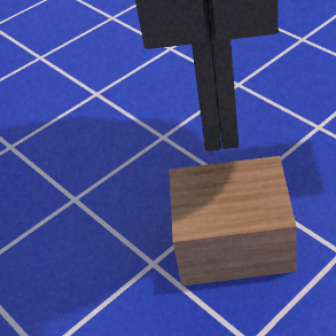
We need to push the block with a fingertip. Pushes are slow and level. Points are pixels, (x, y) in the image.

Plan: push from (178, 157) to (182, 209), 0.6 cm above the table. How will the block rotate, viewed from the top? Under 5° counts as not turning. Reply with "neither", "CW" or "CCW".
CCW
